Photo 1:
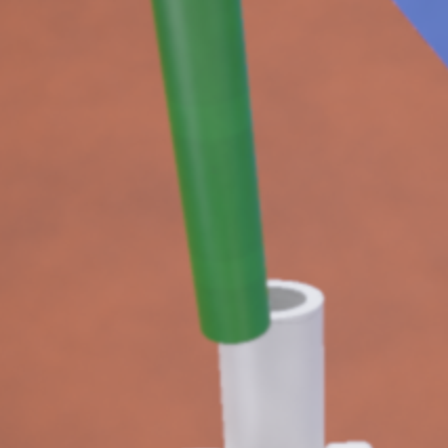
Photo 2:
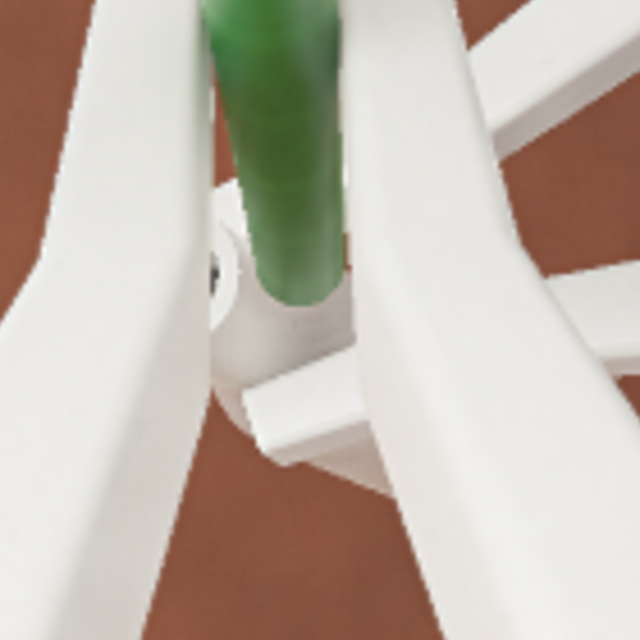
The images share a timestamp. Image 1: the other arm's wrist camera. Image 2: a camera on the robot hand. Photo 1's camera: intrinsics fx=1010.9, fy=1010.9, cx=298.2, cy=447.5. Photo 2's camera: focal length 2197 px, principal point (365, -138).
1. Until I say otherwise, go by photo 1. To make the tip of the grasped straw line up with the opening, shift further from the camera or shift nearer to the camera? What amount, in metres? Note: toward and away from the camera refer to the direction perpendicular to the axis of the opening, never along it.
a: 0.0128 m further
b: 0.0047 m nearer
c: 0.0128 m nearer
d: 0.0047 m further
a
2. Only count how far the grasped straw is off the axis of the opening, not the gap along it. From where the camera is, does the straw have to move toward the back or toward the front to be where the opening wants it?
back
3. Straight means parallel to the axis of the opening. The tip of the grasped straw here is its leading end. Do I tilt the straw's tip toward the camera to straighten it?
Yes.
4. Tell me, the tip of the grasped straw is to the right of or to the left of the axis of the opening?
left
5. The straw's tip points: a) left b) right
b
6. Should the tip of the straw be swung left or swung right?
It should be swung left.
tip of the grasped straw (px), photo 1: (235, 323)
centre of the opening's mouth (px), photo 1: (269, 298)
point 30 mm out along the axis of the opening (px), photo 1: (261, 56)
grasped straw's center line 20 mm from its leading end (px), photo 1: (216, 167)
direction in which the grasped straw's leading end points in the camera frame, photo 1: [0.06, 0.75, 0.66]
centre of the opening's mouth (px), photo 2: (168, 276)
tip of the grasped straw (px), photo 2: (300, 261)
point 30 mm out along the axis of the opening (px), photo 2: (59, 212)
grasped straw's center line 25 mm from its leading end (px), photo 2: (292, 195)
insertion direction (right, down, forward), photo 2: [0.22, 0.35, 0.91]
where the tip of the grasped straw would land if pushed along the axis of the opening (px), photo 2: (305, 265)
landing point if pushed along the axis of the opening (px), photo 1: (236, 337)
